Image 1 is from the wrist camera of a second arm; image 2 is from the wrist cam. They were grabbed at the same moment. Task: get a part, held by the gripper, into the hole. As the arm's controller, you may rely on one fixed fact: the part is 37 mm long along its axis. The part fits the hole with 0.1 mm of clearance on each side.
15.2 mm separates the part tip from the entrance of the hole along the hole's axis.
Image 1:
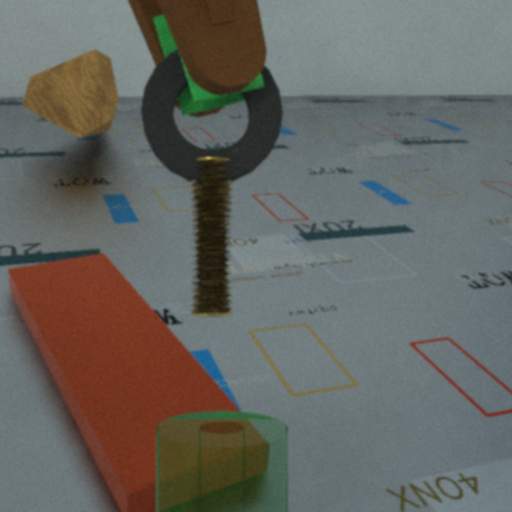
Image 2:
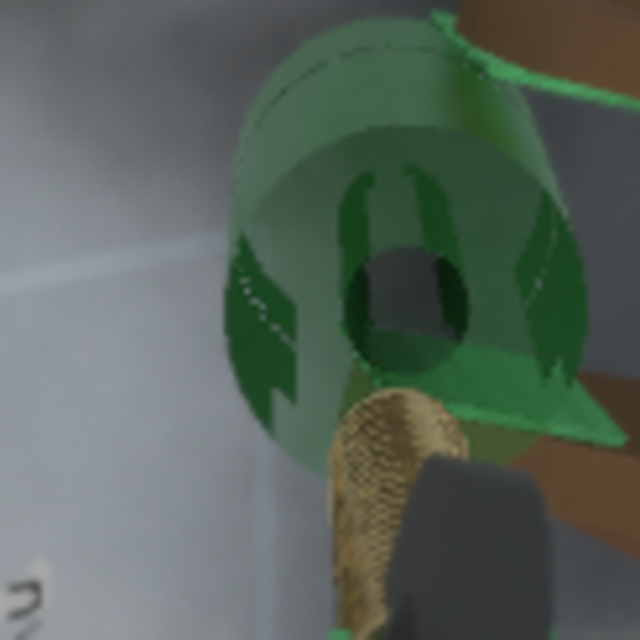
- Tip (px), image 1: [211, 314]
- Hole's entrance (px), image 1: [222, 427]
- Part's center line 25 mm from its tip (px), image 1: [211, 133]
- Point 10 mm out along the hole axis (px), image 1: [222, 353]
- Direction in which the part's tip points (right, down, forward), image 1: [0.00, 1.00, -0.02]
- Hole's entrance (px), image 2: [406, 310]
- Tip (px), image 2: [398, 455]
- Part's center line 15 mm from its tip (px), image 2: [414, 608]
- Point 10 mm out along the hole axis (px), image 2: [416, 383]
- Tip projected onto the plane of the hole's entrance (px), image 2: [386, 335]
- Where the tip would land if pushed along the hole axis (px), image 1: [211, 426]
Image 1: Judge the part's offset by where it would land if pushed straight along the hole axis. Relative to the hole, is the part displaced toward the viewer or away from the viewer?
Away from the viewer
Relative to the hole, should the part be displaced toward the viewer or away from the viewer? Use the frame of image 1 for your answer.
Toward the viewer
